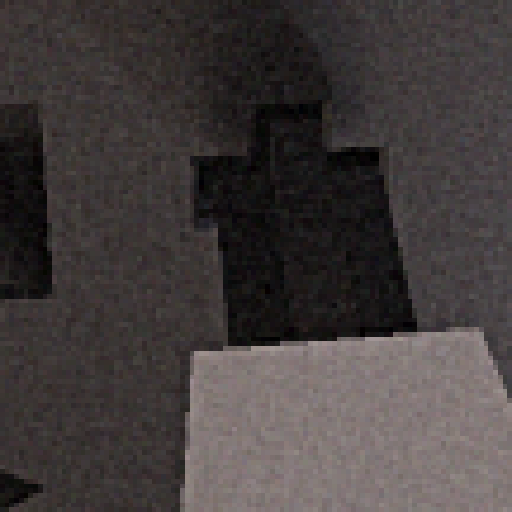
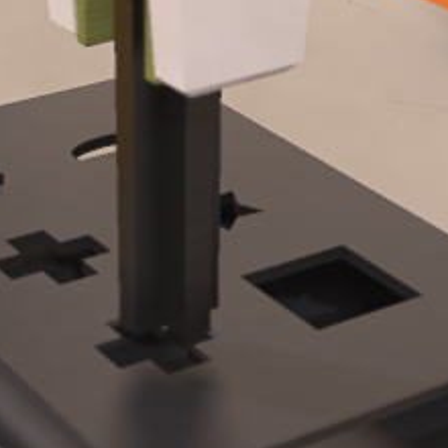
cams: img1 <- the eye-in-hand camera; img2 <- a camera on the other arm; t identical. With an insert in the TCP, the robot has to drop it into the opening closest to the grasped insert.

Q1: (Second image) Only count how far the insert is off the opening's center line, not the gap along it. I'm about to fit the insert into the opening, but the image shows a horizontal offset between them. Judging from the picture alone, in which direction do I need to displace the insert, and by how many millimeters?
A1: Left, 1.6 mm.
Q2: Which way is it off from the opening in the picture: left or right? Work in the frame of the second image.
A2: Right
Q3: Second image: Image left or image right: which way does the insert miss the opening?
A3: Image right
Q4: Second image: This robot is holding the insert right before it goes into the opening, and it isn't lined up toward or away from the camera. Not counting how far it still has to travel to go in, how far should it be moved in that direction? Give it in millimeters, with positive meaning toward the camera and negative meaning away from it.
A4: -2.9 mm
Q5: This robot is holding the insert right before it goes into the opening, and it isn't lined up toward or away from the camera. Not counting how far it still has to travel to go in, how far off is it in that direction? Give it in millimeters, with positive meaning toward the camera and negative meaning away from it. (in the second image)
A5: +2.9 mm
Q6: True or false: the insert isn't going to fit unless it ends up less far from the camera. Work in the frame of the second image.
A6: False
